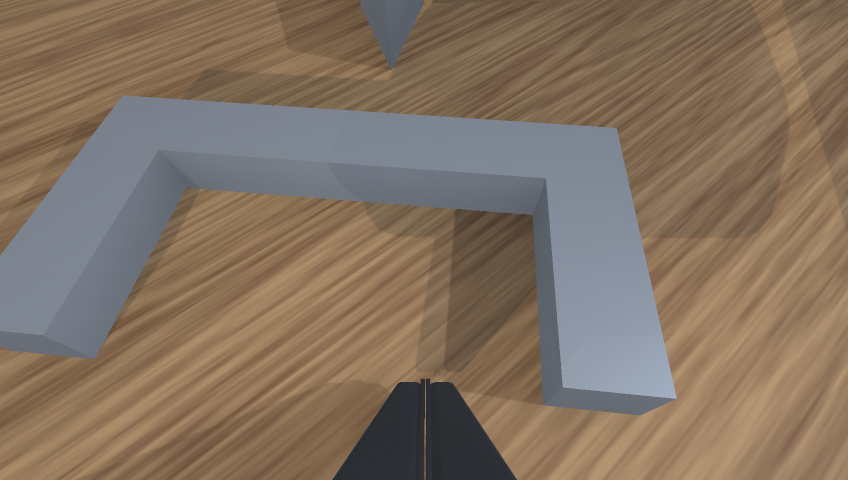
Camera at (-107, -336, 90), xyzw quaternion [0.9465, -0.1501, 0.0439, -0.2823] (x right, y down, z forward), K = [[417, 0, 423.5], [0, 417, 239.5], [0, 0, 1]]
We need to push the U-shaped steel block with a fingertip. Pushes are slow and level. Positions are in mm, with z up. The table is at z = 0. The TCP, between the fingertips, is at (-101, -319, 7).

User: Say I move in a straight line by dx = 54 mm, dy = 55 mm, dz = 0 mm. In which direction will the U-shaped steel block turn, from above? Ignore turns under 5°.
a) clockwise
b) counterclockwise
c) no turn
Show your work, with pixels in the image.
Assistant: The push goes from (425, 398) to (545, 141).
In the image, it goes mostly up.
The center of mass is at (348, 197).
The push's line passes right of the center of mass.
Pushing up, right of the center of mass, turns it counterclockwise.
Answer: b

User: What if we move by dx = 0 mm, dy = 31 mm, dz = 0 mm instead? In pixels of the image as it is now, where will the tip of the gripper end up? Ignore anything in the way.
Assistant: (383, 264)

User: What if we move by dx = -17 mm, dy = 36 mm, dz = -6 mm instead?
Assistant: (309, 279)
